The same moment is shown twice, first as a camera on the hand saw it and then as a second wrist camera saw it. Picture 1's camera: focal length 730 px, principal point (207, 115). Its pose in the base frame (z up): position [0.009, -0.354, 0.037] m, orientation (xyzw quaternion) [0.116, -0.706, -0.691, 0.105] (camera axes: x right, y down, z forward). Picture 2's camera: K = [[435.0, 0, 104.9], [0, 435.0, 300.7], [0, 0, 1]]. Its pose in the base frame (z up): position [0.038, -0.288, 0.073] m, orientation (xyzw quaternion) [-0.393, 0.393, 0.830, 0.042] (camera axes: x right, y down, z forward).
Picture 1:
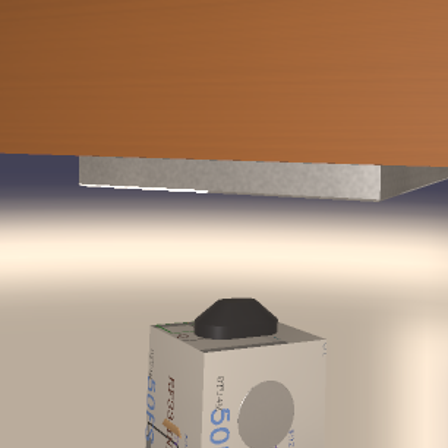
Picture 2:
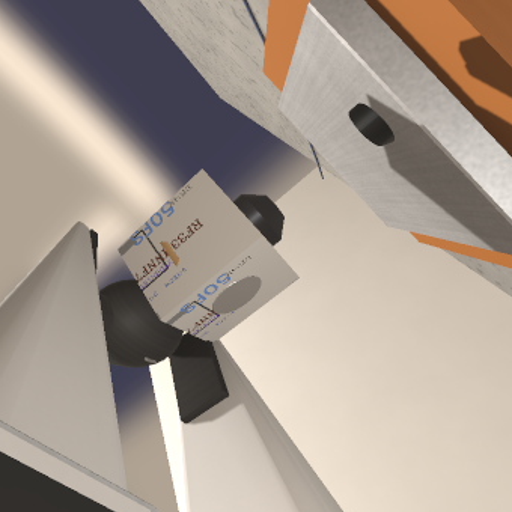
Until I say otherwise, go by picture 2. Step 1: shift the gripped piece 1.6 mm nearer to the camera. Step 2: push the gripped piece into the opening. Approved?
No. Swing the gripped piece's back end 3° further from the camera, pivoting on its leading end. Turn it 34° clockwise, as seen from its back end. Then make that move, and guide it straight in.
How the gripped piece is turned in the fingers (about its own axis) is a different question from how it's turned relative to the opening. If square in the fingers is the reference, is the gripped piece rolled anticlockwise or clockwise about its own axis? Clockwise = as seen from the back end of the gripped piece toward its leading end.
clockwise
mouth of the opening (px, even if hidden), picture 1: (234, 184)
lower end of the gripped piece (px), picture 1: (237, 300)
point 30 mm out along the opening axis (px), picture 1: (232, 335)
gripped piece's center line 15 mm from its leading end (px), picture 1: (234, 375)
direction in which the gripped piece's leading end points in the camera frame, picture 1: [0.03, -1.00, 0.06]
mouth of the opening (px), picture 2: (370, 125)
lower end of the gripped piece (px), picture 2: (275, 206)
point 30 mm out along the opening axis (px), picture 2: (251, 225)
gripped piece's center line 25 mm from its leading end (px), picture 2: (191, 276)
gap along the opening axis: 23.4 mm
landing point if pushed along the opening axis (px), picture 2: (368, 127)
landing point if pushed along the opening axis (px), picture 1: (238, 184)
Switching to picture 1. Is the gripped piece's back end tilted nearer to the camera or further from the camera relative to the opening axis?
nearer
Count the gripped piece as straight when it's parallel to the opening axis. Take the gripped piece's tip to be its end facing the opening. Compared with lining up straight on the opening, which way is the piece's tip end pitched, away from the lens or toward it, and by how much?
Away from the lens, 2°
